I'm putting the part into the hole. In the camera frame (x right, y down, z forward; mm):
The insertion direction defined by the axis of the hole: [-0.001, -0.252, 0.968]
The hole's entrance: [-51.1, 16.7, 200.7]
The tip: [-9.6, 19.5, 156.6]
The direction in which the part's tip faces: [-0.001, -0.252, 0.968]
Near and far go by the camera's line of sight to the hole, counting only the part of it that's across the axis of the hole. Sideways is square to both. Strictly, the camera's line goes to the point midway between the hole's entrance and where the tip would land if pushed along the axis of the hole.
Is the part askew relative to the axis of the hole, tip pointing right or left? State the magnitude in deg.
0.0°
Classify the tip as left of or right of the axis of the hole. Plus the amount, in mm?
Right, 33.6 mm
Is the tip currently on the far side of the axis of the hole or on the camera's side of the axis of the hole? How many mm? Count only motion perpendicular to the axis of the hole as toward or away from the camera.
Camera's side, 25.5 mm
